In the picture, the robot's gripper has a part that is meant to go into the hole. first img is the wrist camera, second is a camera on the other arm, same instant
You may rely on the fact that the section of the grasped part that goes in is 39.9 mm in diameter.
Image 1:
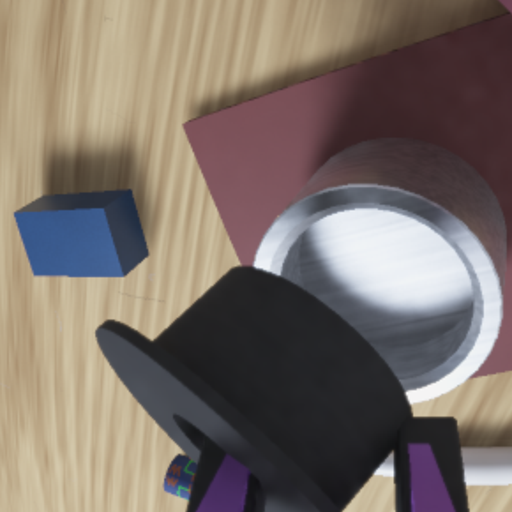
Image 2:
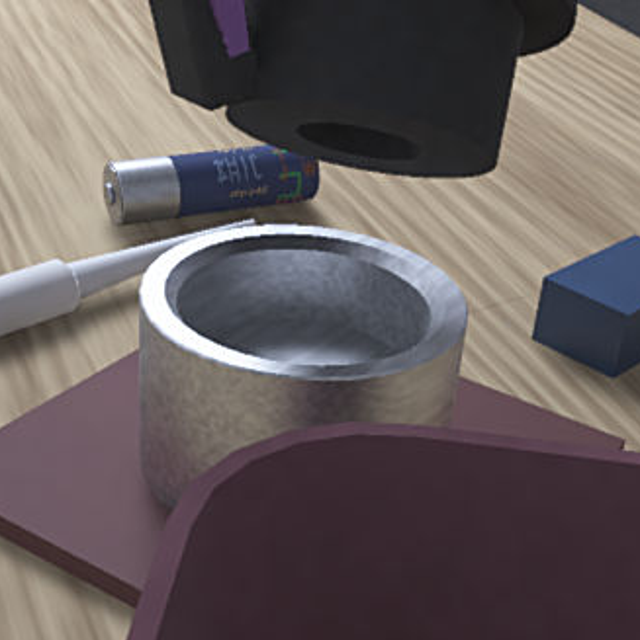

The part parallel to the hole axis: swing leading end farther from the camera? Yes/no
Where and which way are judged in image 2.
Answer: Yes

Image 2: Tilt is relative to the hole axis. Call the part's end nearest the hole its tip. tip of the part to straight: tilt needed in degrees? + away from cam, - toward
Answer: +33°

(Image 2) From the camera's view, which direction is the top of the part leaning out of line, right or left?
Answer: Right

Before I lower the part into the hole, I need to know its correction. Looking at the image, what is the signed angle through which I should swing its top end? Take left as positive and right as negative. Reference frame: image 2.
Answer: 6°

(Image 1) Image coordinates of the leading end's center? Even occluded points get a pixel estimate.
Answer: [312, 356]

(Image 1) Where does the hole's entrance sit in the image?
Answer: [372, 305]

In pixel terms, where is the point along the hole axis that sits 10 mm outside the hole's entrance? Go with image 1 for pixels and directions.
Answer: [360, 332]

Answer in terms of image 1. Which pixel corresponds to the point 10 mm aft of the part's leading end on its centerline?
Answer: [273, 399]

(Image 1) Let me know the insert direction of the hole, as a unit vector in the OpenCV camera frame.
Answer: [0.30, -0.27, 0.91]

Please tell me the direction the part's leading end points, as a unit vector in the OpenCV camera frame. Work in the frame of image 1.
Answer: [0.64, -0.55, 0.54]

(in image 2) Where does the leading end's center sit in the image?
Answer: [360, 142]

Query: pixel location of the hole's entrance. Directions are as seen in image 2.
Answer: [305, 293]

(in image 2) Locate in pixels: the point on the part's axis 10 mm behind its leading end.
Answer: [373, 73]

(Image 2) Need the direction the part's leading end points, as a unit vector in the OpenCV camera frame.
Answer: [-0.19, 0.98, 0.03]

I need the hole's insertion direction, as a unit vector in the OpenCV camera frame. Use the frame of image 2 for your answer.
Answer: [-0.07, 0.82, 0.57]

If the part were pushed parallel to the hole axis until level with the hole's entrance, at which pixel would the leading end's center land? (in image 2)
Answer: [344, 299]

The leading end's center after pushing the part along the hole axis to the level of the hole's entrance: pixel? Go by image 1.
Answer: [350, 283]

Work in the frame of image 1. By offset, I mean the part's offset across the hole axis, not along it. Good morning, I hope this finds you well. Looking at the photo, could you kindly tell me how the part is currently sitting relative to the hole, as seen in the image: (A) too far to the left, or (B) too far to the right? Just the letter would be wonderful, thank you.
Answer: A

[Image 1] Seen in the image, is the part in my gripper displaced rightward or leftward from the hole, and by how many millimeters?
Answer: Leftward, 5.7 mm
